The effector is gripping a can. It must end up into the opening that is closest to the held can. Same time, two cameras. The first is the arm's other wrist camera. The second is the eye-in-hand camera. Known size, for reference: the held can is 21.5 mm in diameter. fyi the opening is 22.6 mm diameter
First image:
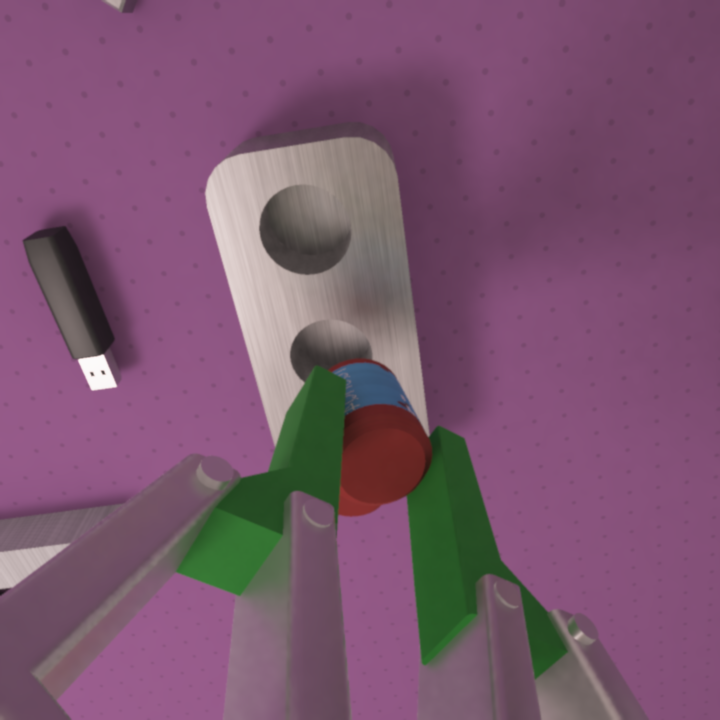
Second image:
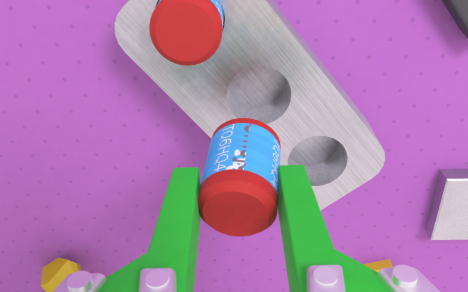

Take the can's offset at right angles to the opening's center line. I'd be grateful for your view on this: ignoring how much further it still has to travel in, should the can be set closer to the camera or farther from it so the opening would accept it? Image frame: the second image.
closer
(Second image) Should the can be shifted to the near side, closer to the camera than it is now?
Yes
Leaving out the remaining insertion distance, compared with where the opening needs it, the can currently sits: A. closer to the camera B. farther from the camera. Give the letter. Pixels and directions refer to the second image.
B
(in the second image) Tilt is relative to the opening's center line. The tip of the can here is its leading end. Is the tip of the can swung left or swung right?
It's swung right.
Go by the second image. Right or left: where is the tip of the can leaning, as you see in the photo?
right
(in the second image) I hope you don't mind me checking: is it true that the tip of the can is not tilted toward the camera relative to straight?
No
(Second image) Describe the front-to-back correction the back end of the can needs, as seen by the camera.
Leaning toward the camera
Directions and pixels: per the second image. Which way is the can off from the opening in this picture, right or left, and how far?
Left, 5.5 mm
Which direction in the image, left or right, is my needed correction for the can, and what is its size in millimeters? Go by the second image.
Right, 5.5 mm
